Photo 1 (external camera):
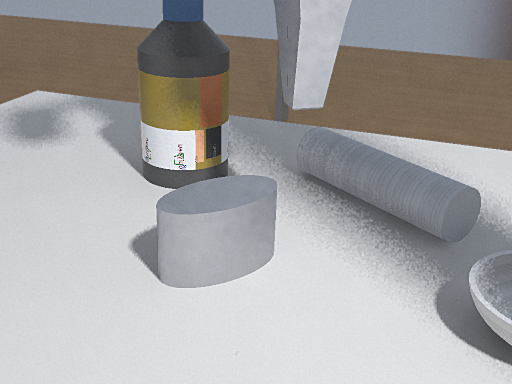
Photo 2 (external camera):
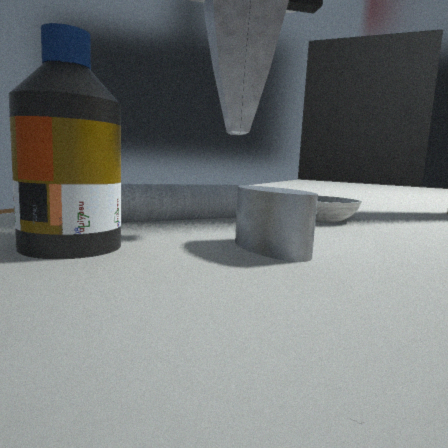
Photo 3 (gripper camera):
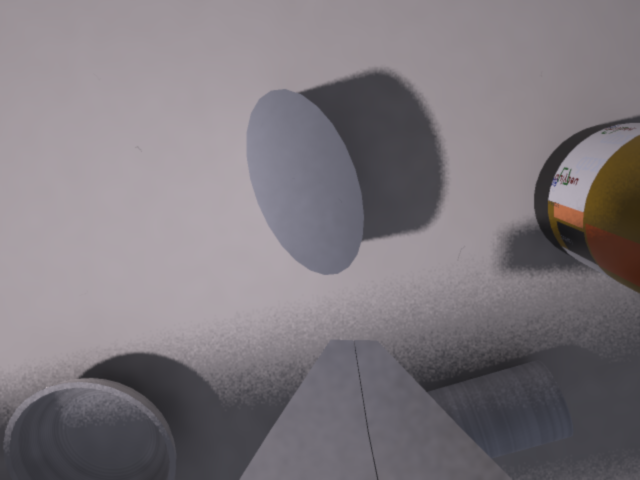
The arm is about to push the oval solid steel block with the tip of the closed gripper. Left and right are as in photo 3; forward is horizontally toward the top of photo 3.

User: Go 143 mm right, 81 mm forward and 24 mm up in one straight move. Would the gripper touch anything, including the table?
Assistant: Yes
